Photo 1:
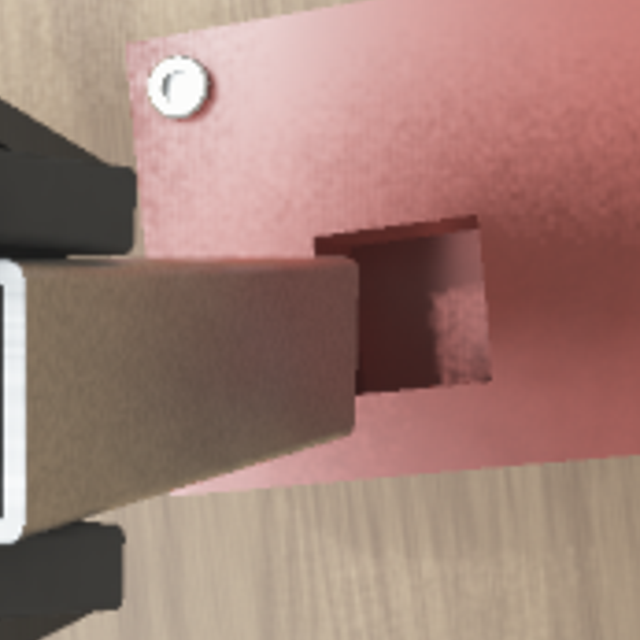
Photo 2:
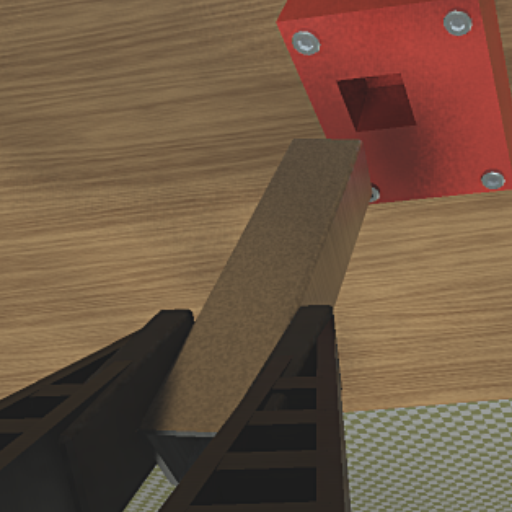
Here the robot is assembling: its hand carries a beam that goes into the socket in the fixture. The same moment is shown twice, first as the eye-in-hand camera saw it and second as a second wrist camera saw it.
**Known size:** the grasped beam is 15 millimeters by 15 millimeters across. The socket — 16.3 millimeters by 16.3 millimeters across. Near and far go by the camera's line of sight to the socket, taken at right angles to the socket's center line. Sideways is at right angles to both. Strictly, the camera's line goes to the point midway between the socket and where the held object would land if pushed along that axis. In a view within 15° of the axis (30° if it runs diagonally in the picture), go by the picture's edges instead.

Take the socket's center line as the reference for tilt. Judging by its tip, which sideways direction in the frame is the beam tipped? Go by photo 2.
Right

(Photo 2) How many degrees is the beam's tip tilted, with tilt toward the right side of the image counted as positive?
4°

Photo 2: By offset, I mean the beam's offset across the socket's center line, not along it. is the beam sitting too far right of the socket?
no

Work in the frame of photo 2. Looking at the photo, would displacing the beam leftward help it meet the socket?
No

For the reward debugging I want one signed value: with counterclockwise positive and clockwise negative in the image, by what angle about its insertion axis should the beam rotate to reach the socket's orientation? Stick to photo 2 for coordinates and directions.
8°

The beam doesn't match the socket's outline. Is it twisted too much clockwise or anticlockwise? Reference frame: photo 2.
clockwise

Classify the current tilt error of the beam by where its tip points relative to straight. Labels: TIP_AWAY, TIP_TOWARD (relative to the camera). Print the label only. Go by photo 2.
TIP_AWAY

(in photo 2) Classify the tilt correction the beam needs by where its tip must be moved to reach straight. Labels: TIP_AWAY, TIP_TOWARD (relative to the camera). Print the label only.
TIP_TOWARD

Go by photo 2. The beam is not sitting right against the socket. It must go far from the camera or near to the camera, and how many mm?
Far from the camera, by 3.9 mm.

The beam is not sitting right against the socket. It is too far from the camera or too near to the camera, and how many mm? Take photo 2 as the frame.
Too near to the camera, by 3.9 mm.

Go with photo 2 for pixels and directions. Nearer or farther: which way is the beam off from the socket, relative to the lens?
Nearer
